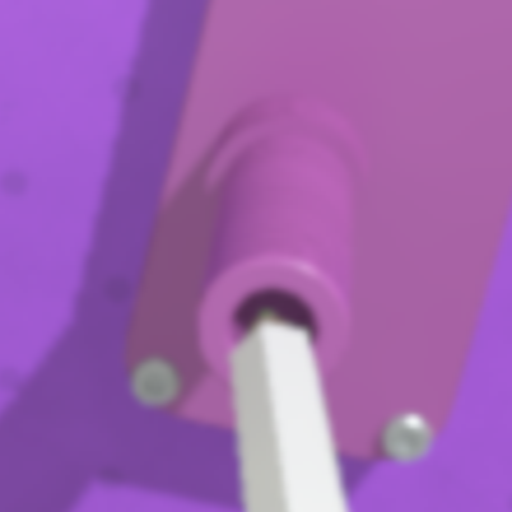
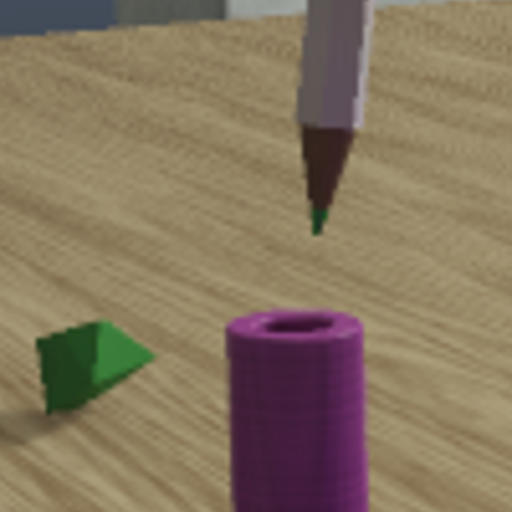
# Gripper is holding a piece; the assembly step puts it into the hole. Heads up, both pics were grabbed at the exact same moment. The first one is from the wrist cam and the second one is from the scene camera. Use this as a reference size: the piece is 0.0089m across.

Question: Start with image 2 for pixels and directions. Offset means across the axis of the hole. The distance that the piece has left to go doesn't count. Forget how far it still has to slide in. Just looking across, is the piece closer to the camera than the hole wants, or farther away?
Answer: farther away
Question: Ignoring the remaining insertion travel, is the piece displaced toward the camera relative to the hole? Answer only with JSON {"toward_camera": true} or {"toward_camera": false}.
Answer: {"toward_camera": false}
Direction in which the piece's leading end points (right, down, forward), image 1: [-0.12, -0.16, 0.98]
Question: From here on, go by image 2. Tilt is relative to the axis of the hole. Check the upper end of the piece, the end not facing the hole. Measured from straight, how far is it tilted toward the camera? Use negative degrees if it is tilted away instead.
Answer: -2°
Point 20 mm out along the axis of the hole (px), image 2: x=289, y=165
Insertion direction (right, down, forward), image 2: [0.04, 0.99, 0.11]
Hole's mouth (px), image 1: x=272, y=331
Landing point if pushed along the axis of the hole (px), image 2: x=319, y=313
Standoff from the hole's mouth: 10.0 mm
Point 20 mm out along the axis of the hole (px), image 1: x=263, y=414
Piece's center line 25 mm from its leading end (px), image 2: x=337, y=40
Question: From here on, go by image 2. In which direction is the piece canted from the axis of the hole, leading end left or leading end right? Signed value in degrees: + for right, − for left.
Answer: -8
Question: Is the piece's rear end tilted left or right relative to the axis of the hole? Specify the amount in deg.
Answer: Right, 8°
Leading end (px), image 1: x=266, y=315
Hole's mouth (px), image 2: x=294, y=323
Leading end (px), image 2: x=316, y=235
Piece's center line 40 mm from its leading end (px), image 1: x=289, y=465
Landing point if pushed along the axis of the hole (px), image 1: x=270, y=277
